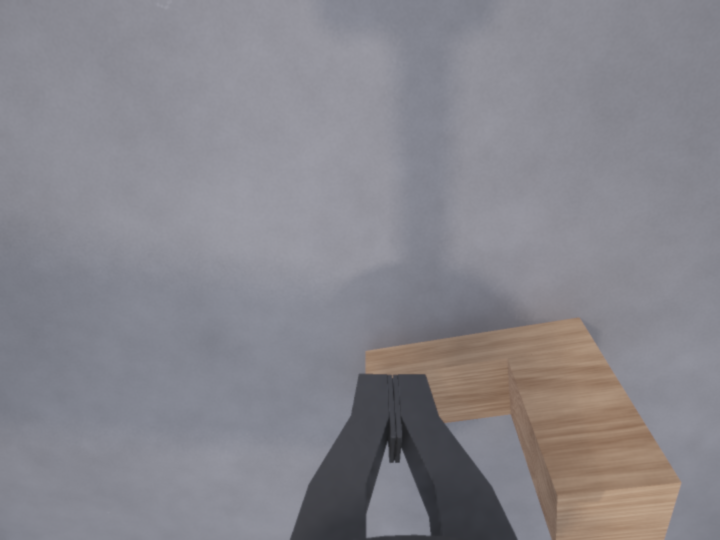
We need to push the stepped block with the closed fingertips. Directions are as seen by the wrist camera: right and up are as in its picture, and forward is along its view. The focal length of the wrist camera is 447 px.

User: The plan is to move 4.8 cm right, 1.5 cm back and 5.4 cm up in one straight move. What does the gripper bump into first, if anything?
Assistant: Nothing

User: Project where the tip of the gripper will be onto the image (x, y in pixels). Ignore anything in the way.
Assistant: [567, 208]

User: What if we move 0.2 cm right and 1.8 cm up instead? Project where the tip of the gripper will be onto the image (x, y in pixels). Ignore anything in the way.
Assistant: [399, 330]

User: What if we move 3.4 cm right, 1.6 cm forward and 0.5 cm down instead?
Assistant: [486, 390]

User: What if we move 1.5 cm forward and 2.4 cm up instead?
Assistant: [388, 306]

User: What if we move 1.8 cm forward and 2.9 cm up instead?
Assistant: [388, 291]
